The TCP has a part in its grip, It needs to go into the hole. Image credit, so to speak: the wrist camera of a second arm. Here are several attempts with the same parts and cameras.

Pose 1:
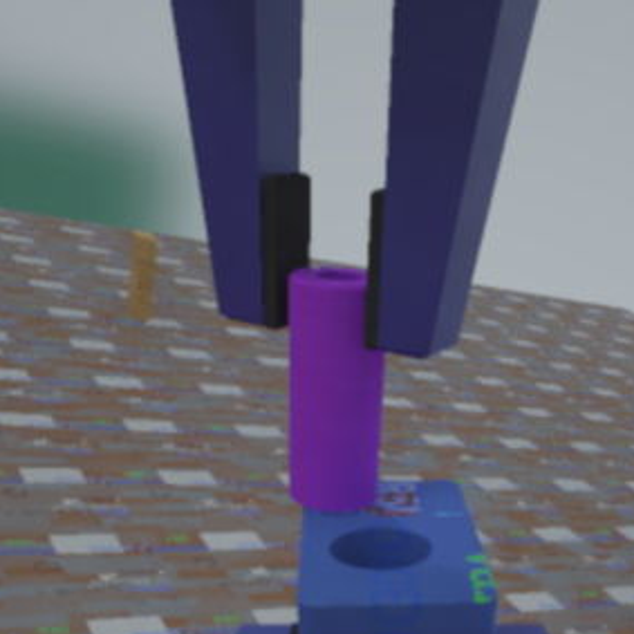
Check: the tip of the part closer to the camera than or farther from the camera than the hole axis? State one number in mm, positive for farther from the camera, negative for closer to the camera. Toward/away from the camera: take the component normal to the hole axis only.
+17.5

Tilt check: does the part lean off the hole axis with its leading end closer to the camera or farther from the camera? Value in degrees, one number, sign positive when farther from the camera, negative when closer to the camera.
+2

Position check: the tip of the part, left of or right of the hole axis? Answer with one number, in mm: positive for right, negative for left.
-6.1

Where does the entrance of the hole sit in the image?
(381, 547)

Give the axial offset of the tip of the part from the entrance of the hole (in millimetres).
0.6

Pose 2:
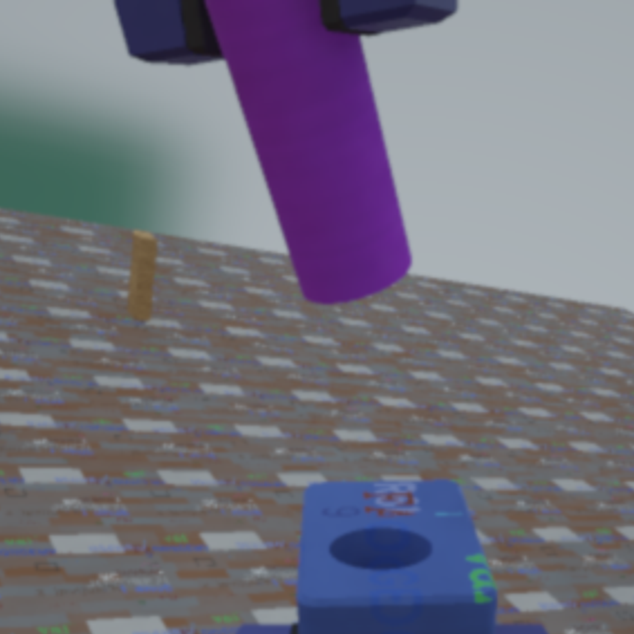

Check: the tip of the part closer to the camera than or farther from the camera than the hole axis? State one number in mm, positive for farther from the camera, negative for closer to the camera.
+1.3

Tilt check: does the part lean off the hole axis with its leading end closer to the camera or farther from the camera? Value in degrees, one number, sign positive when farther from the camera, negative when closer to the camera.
+14

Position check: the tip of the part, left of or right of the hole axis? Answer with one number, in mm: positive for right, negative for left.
-2.4

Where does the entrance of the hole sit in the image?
(381, 547)

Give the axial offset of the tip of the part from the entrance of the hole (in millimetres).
31.1

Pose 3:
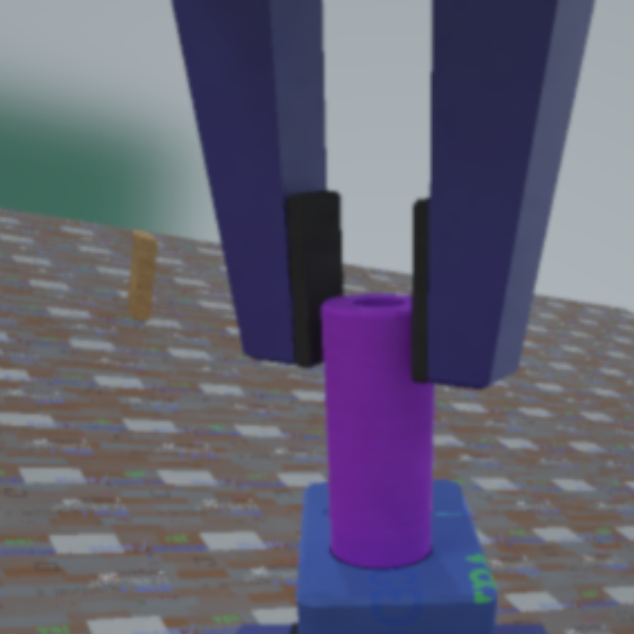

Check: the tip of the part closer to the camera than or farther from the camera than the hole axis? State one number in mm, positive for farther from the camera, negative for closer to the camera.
0.0

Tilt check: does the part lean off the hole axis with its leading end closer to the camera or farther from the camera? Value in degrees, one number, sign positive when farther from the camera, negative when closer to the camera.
0

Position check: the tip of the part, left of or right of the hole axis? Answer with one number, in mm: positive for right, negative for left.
0.0

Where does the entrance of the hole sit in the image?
(381, 547)

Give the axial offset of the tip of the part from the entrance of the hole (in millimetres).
0.2

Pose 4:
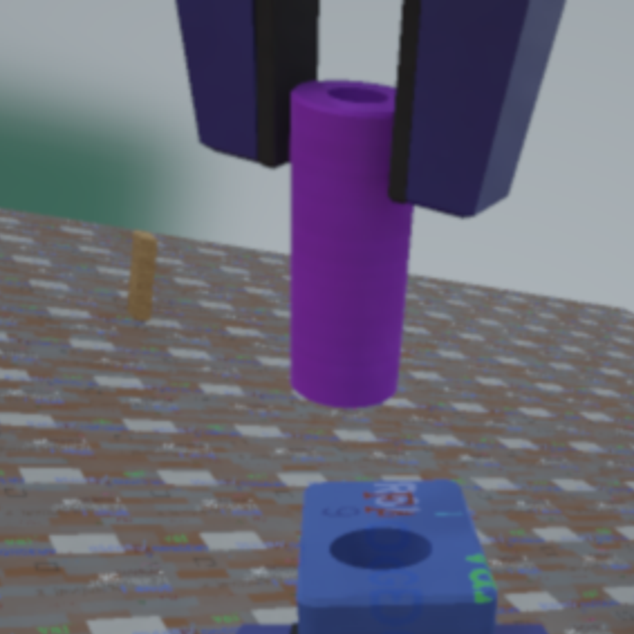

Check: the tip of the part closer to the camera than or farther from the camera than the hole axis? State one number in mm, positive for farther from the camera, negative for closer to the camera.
+2.4

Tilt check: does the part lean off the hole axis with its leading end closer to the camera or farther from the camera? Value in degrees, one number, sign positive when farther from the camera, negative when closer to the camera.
+13

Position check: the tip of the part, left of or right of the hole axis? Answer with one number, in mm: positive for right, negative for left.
-4.1

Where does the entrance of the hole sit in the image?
(381, 547)

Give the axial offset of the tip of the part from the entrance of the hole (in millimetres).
19.6

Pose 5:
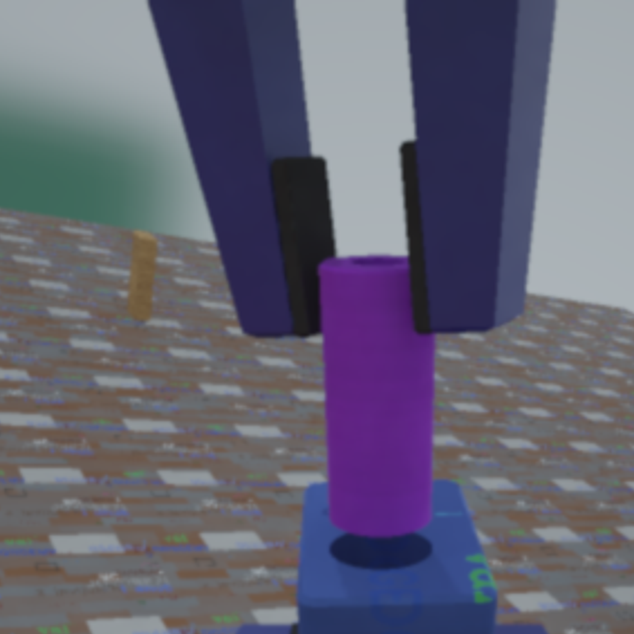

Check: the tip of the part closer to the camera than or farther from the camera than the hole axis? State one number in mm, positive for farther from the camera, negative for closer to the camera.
-0.1

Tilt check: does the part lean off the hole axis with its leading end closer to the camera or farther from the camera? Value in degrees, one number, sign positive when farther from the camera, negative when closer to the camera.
0

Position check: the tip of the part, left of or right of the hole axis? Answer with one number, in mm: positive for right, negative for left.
-0.1

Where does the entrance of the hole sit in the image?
(381, 547)

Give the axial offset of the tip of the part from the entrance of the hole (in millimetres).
4.2

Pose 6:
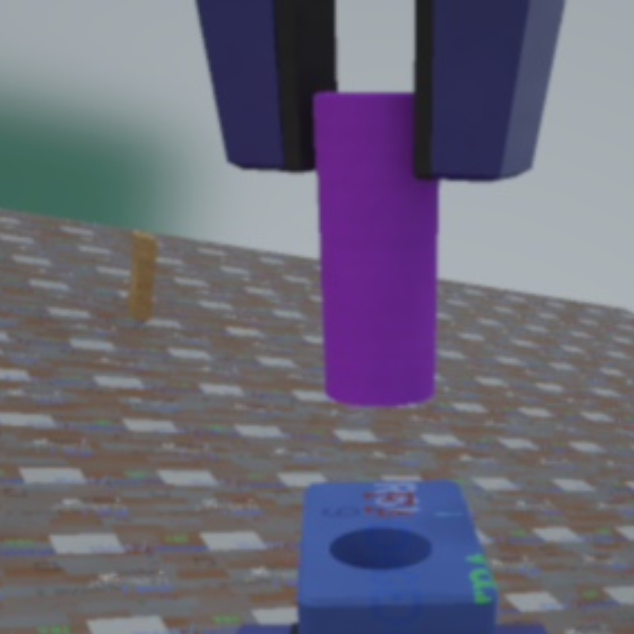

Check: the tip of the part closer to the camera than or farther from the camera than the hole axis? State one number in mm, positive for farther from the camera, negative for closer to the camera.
-0.1

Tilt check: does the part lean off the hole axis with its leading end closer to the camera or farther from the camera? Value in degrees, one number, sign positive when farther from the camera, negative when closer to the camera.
0

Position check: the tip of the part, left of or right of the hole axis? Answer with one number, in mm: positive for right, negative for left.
0.0

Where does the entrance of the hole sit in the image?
(381, 547)

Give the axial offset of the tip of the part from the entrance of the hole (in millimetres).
19.1

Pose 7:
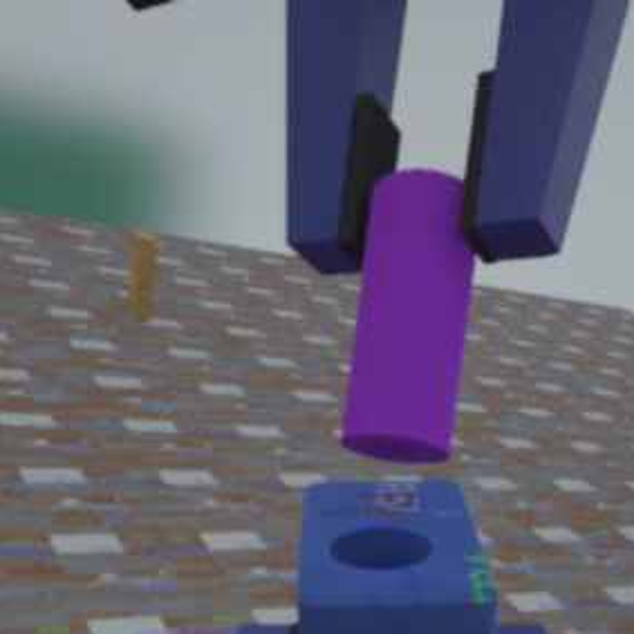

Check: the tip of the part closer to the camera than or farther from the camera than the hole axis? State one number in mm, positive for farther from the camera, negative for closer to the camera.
-4.2

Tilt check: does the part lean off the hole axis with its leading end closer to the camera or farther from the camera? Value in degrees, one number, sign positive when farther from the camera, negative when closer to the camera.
-31

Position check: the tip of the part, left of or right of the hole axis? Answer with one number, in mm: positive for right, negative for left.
+1.7

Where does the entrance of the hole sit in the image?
(381, 547)

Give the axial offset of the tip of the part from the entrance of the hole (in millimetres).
13.7

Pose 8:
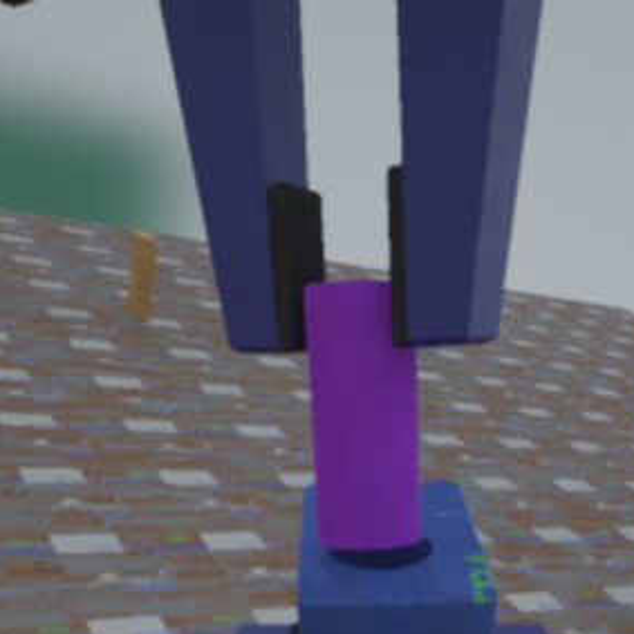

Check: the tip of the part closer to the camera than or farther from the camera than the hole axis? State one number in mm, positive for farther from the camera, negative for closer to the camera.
-2.1

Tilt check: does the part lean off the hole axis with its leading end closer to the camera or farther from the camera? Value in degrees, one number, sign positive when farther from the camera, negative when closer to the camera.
-13

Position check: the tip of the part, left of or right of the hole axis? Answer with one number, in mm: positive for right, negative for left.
-1.4

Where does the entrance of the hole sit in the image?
(381, 547)

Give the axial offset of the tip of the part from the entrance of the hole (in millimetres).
2.0
